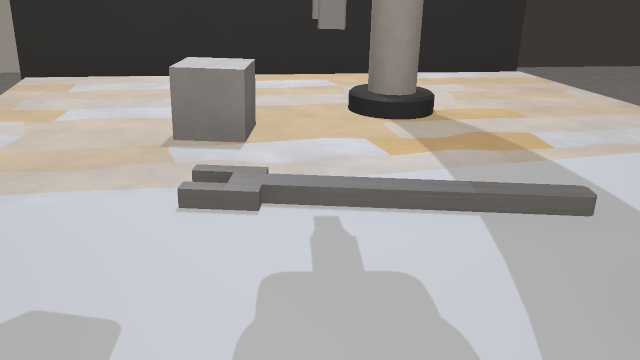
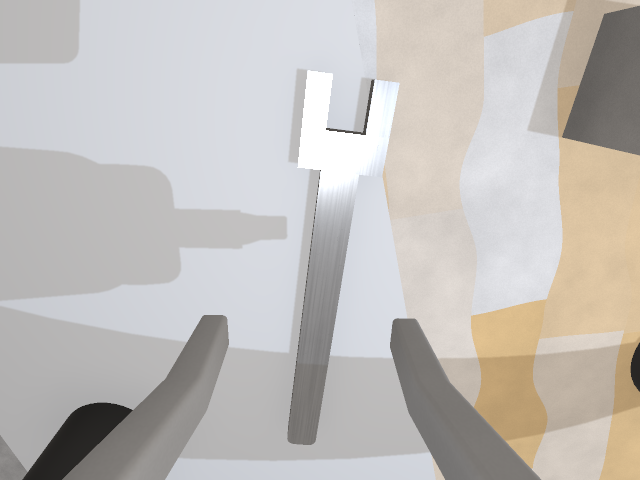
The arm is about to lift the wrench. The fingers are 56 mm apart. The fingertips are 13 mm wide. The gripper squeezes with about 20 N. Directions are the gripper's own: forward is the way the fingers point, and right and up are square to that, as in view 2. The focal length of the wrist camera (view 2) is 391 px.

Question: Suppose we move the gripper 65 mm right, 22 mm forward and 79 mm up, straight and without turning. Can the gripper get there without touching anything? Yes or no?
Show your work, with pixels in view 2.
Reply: Path of the gripper's tip: [310, 332] to [515, 92]
Height above the table: 107 mm to 85 mm
Nothing is in the way.
Answer: Yes
